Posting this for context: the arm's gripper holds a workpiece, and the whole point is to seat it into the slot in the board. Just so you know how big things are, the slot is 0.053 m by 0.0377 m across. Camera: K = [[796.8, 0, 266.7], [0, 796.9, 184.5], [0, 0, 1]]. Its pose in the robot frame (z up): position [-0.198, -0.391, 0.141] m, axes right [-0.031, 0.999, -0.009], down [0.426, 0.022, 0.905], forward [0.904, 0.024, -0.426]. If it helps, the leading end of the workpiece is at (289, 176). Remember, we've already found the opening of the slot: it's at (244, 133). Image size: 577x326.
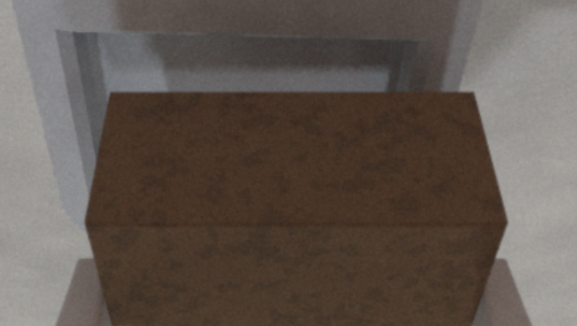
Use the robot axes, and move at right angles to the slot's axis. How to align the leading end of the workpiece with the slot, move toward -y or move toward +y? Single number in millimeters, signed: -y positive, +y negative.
7.4

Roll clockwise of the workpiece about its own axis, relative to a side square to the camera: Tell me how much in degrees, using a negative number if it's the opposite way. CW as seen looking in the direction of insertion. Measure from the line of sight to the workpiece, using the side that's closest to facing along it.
2

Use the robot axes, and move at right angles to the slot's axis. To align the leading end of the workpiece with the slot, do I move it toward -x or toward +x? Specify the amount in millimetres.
0.1 mm +x

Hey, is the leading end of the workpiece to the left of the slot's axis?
no

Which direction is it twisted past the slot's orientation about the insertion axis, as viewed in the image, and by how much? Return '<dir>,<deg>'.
counterclockwise,2

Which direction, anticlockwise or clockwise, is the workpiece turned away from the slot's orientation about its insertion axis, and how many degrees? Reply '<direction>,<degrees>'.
anticlockwise,2

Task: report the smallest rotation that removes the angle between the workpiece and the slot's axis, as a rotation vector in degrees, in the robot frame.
[0, 0, 0]

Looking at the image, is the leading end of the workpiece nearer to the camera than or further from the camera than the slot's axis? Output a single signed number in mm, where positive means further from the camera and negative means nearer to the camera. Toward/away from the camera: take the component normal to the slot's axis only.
0.2

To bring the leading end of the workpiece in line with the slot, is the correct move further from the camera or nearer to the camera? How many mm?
0.2 mm nearer

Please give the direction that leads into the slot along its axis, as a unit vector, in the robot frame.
[0.29, 0.00, -0.96]

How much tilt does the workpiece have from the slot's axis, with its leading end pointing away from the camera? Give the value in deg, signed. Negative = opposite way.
0
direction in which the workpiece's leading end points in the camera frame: [0.00, -0.74, 0.67]
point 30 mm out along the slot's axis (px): (240, 279)
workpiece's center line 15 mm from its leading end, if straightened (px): (291, 251)
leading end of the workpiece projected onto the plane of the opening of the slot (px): (288, 134)
